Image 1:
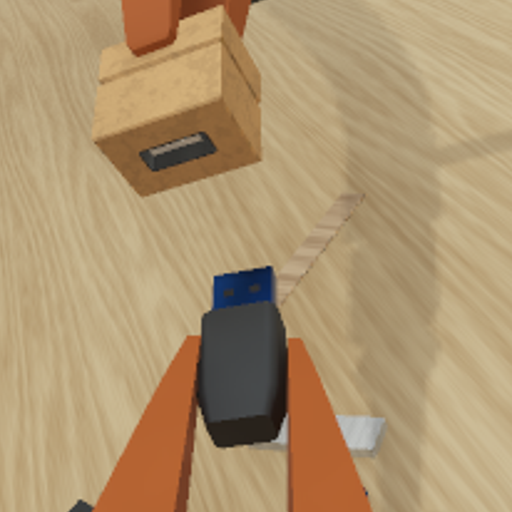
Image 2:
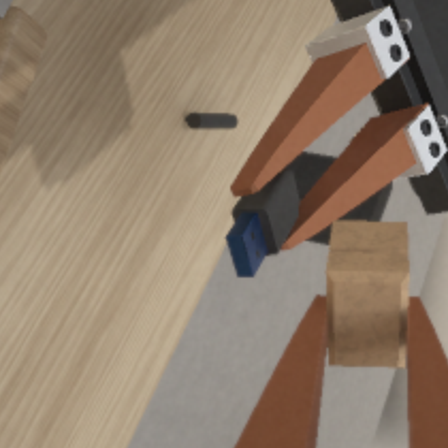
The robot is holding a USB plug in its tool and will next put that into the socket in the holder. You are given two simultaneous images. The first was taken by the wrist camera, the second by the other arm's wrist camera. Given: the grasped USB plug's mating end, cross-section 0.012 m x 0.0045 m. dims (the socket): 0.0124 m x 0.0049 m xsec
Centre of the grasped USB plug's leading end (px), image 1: x=245, y=277
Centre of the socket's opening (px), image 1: x=177, y=152
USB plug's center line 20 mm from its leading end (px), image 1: x=243, y=354
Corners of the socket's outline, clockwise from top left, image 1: x=139, y=153, x=203, y=132, x=216, y=150, x=153, y=170
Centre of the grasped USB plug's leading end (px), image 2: x=239, y=257
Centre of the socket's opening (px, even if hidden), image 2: x=369, y=267
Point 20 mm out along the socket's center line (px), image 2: x=371, y=227
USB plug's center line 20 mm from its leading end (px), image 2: x=264, y=217
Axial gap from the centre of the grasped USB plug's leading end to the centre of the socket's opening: 6 mm
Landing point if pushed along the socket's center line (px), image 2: x=235, y=269
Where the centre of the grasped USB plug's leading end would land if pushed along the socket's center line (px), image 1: x=245, y=254

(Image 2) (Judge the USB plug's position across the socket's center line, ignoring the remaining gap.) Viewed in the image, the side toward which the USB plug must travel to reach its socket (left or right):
Right

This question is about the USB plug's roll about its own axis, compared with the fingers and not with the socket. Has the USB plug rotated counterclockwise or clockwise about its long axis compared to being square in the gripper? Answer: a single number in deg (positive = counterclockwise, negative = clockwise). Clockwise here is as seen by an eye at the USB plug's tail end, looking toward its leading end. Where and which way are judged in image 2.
15

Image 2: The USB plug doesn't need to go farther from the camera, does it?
No, it doesn't.

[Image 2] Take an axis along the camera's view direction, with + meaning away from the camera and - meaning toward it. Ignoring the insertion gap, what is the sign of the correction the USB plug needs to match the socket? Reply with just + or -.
-

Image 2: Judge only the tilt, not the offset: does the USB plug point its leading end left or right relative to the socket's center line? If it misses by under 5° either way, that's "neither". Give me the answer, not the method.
Left

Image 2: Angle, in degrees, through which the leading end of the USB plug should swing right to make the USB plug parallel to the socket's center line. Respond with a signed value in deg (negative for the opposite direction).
9

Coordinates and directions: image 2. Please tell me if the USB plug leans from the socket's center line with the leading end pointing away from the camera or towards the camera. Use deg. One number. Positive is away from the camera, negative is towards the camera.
5

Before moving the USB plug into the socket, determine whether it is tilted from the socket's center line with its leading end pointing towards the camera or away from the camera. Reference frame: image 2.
Away

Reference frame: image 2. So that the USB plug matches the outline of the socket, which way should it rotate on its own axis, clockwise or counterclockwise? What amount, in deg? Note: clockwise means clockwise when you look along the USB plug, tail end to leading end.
9° counterclockwise

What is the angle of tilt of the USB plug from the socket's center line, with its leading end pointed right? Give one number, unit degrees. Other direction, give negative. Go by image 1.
1

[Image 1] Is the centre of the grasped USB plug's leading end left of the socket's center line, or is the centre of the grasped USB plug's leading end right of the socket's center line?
Right

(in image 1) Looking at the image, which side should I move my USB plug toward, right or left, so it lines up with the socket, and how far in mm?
Left, 13 mm
